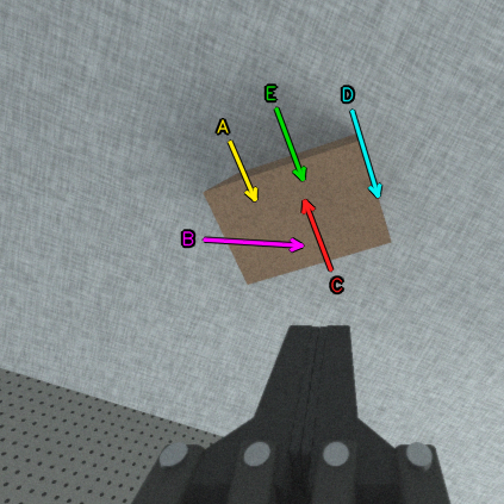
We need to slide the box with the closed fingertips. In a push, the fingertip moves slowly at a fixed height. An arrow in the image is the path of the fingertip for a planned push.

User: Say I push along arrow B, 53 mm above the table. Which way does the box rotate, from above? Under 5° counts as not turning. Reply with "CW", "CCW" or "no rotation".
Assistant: CCW
